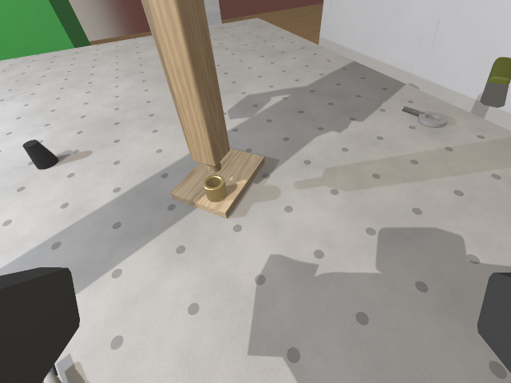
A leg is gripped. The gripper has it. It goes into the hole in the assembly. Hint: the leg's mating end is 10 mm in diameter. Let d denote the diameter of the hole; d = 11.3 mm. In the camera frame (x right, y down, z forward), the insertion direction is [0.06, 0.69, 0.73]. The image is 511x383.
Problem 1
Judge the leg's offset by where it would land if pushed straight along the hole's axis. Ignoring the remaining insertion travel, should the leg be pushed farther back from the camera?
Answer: No.
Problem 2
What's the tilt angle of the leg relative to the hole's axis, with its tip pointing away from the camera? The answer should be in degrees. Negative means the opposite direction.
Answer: 0
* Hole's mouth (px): [213, 181]
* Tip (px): [214, 168]
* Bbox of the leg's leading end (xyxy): [208, 164, 221, 173]
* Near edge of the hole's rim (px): [214, 186]
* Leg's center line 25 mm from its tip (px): [207, 139]
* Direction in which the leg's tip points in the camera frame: [0.06, 0.69, 0.73]
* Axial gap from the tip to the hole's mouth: 9.9 mm
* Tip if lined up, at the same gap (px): [211, 172]
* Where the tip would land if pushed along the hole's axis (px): [217, 178]
